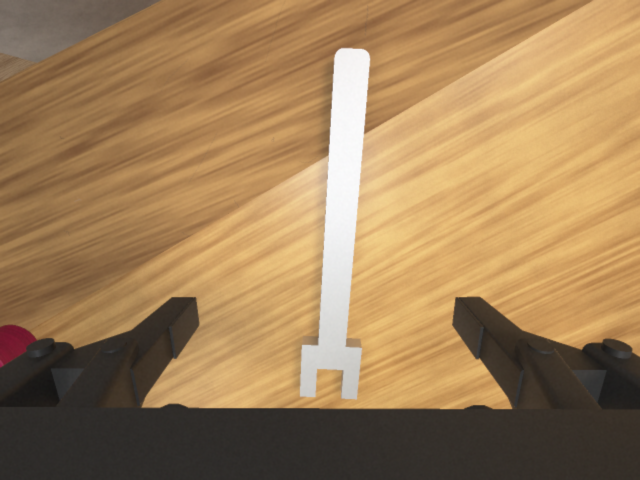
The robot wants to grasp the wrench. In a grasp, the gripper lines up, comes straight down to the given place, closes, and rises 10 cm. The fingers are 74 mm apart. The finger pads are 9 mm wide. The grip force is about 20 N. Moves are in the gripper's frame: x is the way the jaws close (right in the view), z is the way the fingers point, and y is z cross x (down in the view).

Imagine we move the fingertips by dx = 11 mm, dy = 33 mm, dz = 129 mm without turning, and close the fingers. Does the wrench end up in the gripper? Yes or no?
Yes
